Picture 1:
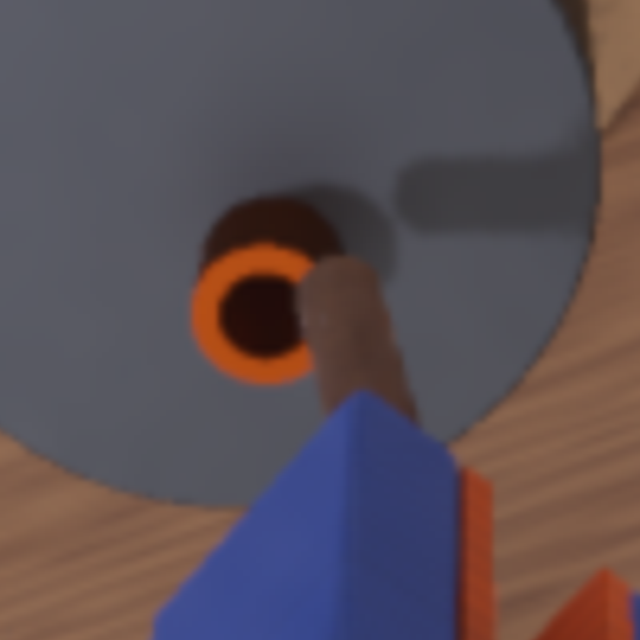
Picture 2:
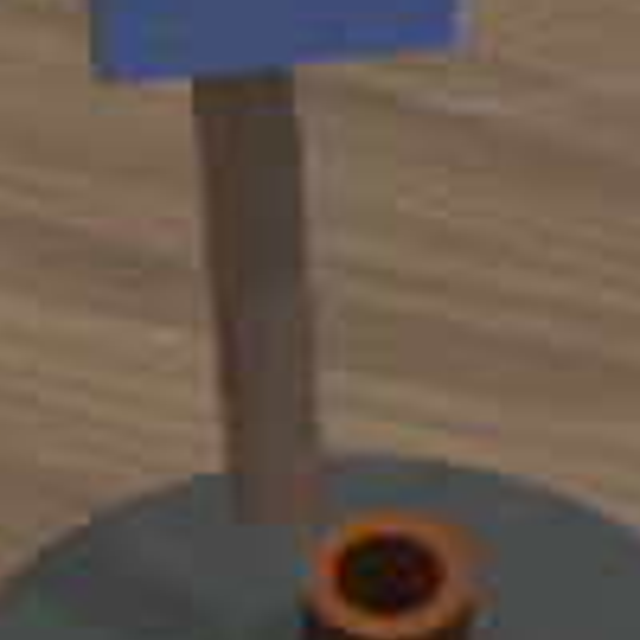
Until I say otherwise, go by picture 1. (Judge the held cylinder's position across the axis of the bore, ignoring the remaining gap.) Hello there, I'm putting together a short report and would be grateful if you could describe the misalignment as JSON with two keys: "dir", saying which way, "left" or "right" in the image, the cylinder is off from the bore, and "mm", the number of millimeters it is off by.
{"dir": "right", "mm": 4.4}
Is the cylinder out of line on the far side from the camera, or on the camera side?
On the camera side, 4.1 mm.
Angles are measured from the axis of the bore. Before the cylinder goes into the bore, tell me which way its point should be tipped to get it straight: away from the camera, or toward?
Away
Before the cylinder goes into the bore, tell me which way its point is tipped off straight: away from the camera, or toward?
Toward
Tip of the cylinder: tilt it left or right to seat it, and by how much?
Right by 9.5°
